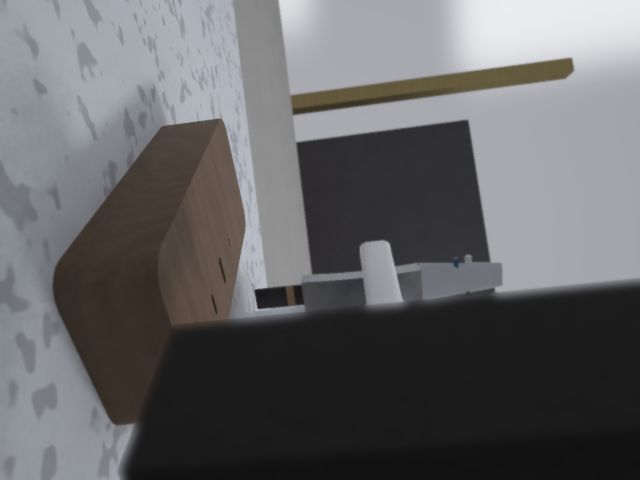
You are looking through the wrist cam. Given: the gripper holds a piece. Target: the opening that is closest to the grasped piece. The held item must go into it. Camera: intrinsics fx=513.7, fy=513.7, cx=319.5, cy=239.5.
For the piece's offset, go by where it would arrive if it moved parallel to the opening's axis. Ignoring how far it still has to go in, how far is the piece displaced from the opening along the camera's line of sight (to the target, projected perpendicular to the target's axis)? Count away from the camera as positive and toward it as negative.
-3 mm

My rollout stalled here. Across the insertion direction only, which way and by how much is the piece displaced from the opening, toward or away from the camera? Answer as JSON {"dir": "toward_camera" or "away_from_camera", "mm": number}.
{"dir": "toward_camera", "mm": 3}

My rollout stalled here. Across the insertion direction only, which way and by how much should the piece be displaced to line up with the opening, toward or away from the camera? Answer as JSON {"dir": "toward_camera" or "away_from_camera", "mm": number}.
{"dir": "away_from_camera", "mm": 3}

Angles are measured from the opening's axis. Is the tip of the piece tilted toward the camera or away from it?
away

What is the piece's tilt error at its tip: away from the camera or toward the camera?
The tip is off by 2° away from the camera.

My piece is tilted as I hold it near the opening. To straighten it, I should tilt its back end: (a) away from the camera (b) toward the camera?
a
